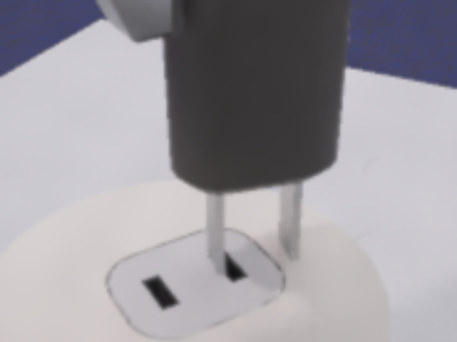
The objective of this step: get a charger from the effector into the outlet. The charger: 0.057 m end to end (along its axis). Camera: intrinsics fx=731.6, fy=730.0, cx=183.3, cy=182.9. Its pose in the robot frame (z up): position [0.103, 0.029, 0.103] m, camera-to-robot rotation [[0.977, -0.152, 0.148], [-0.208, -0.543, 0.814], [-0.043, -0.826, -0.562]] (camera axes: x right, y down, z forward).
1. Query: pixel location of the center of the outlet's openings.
(194, 278)
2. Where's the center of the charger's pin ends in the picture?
(252, 256)
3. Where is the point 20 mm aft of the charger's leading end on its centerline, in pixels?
(253, 157)
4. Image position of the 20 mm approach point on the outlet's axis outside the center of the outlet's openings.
(190, 178)
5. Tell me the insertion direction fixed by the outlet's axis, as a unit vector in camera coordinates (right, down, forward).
[0.04, 0.83, 0.56]
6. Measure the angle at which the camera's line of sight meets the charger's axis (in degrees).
50
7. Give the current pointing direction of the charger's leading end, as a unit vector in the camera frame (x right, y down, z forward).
[0.04, 0.83, 0.56]
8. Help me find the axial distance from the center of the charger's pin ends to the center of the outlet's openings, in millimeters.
0.2
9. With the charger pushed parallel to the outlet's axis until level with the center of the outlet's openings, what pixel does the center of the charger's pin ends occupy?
(252, 257)
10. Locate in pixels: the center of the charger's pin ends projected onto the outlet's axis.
(194, 278)
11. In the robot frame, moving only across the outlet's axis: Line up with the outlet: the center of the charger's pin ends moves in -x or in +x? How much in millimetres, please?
10.7 mm -x
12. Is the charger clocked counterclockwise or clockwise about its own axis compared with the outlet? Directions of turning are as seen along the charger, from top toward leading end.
Clockwise
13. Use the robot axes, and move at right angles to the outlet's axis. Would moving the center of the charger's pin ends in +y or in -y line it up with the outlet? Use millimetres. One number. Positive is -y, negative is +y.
2.8
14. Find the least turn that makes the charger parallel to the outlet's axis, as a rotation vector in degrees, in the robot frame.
[0, 0, 0]
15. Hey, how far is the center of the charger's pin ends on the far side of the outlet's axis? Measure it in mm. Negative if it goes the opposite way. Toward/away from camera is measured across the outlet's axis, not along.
5.3
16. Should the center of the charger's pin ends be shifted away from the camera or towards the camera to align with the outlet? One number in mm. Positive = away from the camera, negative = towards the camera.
-5.3
